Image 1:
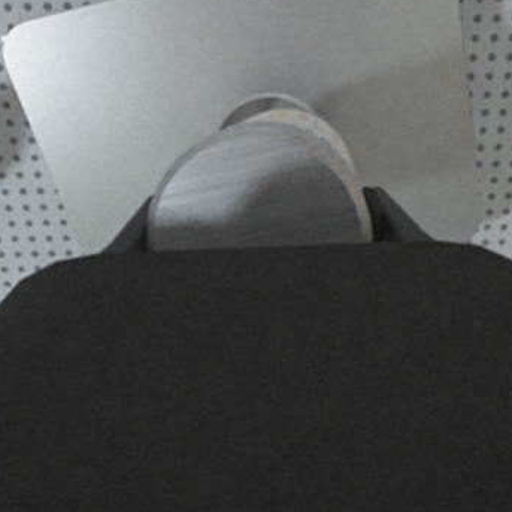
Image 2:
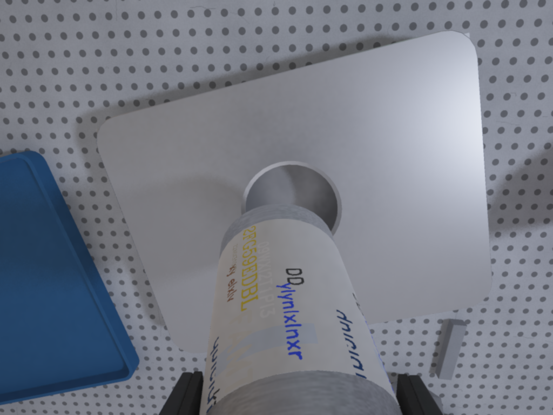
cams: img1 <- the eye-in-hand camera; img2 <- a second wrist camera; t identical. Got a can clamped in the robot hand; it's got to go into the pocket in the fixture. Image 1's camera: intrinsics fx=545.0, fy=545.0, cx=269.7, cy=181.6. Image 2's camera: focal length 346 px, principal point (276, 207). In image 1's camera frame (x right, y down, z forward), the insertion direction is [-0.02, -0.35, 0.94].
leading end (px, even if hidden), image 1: (286, 172)
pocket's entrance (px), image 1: (270, 152)
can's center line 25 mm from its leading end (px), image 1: (281, 184)
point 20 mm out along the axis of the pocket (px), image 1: (271, 167)
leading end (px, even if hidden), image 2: (277, 251)
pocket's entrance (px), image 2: (291, 211)
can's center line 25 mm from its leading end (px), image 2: (282, 293)
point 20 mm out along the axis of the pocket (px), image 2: (290, 224)
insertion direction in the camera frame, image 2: [0.05, -0.30, 0.95]
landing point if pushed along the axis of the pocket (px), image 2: (281, 219)
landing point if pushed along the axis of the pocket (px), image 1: (282, 141)
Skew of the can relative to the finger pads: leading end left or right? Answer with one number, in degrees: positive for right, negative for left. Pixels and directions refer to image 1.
+7
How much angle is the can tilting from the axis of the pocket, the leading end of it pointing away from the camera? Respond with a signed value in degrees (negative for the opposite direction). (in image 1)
+11
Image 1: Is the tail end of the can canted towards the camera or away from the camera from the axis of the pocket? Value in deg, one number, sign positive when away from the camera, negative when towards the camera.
-11
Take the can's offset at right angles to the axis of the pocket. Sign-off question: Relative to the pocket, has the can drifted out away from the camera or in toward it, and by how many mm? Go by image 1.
In toward the camera, 4.0 mm
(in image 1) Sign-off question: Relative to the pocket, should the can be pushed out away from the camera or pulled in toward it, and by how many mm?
Out away from the camera, 4.0 mm
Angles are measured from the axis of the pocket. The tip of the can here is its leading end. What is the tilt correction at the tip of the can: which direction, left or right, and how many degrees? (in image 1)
Left, 6°
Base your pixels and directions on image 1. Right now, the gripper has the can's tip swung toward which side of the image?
Right
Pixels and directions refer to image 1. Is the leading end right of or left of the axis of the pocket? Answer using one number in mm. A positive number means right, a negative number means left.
+5.6
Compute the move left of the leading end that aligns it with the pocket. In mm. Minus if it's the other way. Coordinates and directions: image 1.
+5.6
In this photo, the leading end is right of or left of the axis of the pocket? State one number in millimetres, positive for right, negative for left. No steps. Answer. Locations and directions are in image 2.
-4.9
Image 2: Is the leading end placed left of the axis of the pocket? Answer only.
yes
